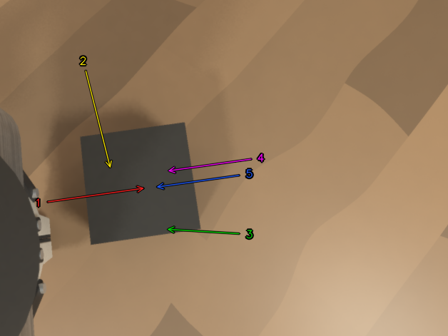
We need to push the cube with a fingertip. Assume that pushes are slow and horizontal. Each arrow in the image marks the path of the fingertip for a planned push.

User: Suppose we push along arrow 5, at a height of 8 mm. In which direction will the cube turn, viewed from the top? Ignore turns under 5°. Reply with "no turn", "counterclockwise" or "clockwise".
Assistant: no turn
